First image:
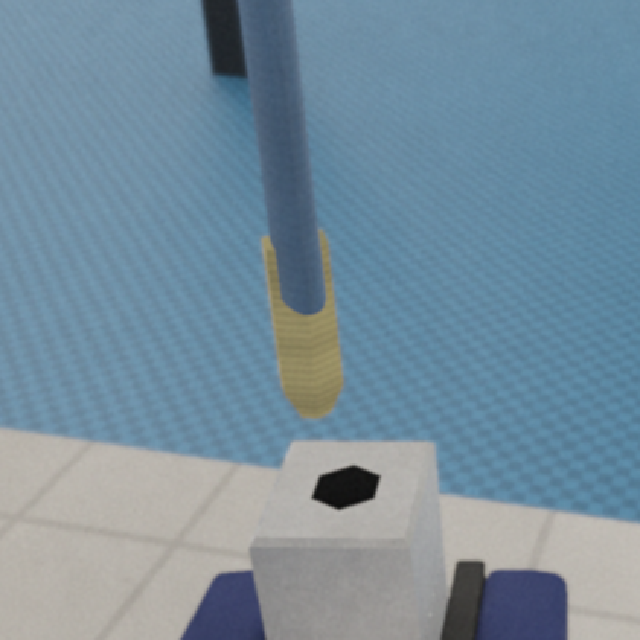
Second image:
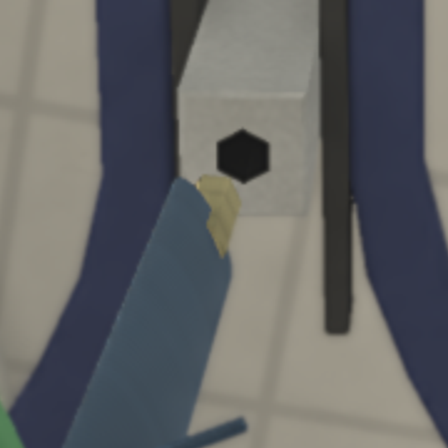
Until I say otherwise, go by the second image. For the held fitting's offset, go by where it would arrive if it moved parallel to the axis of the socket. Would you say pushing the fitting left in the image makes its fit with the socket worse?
Yes
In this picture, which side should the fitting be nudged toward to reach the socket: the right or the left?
It should be nudged toward the right.
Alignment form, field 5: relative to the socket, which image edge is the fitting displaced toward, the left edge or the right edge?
Left edge
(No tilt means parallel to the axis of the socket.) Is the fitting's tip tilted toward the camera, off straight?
No.
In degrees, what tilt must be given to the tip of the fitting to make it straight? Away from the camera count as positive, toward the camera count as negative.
-5°
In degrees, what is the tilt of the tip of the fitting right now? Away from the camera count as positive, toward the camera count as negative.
+5°
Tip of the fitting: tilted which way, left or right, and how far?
2° to the right
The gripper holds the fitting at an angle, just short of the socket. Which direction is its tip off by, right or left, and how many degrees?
Right, 2 degrees
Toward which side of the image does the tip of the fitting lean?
Right
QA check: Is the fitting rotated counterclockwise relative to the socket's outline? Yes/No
Yes
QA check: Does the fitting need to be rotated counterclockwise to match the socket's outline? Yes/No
No
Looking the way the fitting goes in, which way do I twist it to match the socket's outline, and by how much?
Clockwise, 23°
